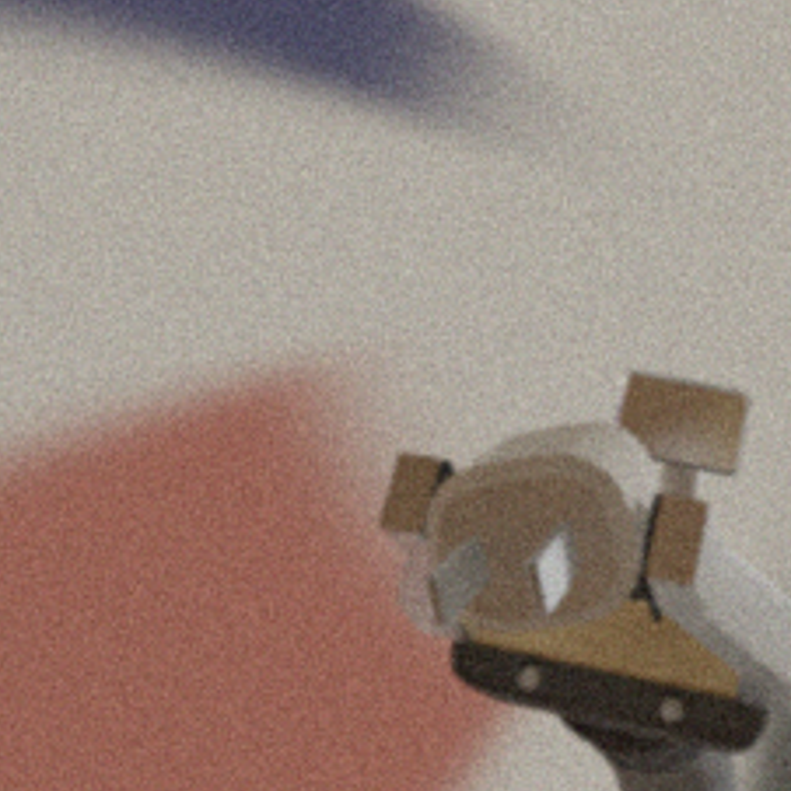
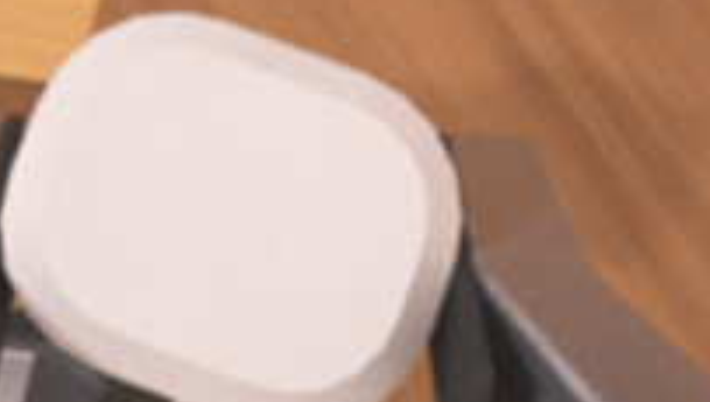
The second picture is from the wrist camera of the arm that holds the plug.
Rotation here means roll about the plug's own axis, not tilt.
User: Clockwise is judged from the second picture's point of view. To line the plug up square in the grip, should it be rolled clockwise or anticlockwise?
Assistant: Anticlockwise
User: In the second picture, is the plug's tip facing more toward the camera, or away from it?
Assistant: Away
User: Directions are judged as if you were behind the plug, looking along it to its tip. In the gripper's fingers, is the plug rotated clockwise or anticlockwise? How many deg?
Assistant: 18° clockwise
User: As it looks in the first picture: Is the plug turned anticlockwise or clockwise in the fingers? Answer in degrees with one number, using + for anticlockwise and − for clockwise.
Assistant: 18
